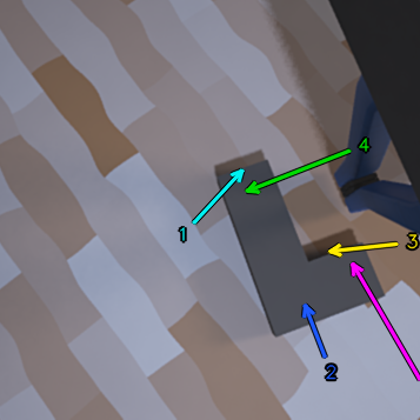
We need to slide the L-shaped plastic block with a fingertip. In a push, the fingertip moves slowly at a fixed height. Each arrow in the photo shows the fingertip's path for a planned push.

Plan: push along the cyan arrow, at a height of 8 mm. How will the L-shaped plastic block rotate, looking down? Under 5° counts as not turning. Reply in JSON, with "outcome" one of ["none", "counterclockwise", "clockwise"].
{"outcome": "clockwise"}
